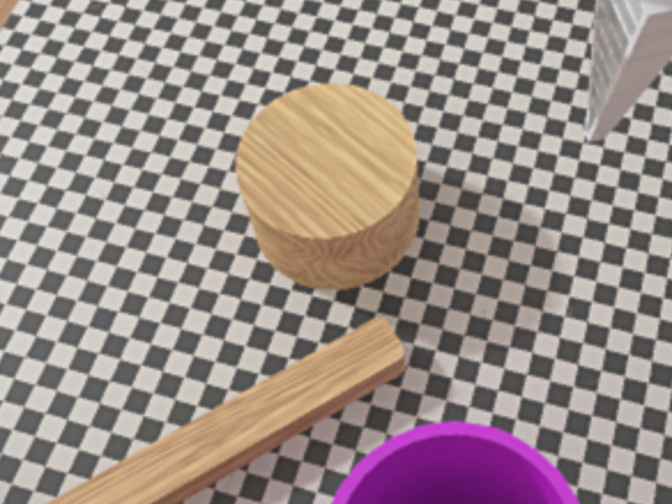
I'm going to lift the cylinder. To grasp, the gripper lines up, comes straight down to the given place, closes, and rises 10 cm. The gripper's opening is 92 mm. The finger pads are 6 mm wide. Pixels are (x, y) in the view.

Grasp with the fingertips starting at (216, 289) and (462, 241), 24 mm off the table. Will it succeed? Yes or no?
No
